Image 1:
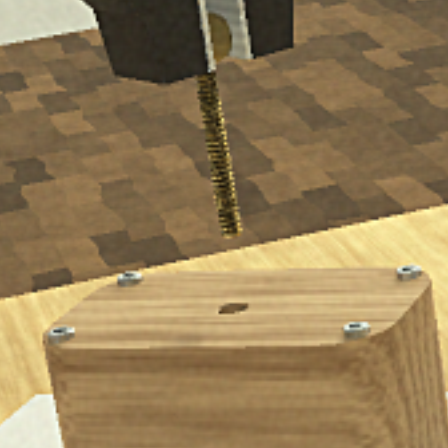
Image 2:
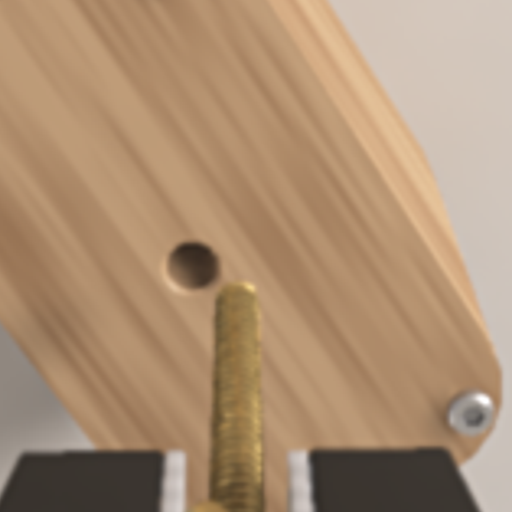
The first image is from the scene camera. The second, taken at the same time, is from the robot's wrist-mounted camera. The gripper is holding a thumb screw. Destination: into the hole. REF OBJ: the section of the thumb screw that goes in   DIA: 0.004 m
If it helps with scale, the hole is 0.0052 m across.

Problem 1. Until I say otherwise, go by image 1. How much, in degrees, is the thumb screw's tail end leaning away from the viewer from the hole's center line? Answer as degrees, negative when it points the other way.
0.0

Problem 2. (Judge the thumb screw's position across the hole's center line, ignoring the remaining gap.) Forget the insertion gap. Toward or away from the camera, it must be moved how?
Toward the camera

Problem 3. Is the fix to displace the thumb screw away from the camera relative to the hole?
No

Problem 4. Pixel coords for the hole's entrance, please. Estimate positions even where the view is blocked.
(232, 308)

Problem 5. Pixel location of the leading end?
(231, 234)

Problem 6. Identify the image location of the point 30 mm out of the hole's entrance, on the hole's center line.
(205, 146)

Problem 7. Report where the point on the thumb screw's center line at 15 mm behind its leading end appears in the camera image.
(218, 154)

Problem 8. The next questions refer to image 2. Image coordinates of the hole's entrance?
(191, 268)

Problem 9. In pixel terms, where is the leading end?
(236, 299)

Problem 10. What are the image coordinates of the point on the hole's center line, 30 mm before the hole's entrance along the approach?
(178, 462)

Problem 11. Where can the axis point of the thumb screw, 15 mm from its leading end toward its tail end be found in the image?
(236, 399)

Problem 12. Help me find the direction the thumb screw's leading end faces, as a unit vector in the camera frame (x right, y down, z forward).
[-0.03, -0.24, 0.97]

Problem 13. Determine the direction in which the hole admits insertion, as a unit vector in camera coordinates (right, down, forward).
[-0.03, -0.24, 0.97]

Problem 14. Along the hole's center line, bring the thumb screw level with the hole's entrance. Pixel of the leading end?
(236, 237)

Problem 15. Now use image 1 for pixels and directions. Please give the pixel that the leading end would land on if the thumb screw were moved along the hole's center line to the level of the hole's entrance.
(241, 297)
